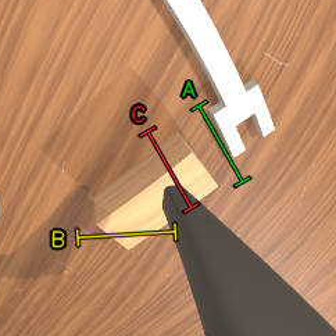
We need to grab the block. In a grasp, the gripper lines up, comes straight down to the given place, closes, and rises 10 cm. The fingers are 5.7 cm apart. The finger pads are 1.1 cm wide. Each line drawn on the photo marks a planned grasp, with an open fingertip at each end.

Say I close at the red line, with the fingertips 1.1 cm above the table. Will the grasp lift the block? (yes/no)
yes
